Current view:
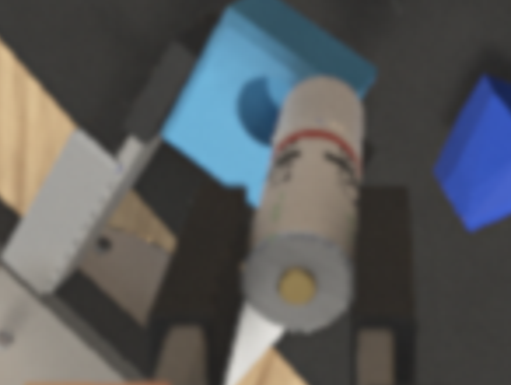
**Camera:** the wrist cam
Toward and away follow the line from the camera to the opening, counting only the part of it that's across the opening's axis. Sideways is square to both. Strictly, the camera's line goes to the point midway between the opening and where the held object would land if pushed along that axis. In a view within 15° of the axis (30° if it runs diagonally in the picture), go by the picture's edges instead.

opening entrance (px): (270, 112)
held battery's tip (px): (322, 114)
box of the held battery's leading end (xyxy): [282, 76, 362, 150]
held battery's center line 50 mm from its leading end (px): (297, 282)
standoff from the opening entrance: 4.7 mm
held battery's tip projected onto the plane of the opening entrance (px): (332, 103)
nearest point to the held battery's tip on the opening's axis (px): (259, 123)

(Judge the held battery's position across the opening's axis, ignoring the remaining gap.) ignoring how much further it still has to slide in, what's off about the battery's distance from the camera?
it's too close

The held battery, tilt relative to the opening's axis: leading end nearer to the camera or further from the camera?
further

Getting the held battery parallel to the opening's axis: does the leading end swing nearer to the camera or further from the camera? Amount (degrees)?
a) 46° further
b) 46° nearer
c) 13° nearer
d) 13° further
c

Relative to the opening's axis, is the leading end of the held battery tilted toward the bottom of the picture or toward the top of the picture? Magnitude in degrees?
up, 14°

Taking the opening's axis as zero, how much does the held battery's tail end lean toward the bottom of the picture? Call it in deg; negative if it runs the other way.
14
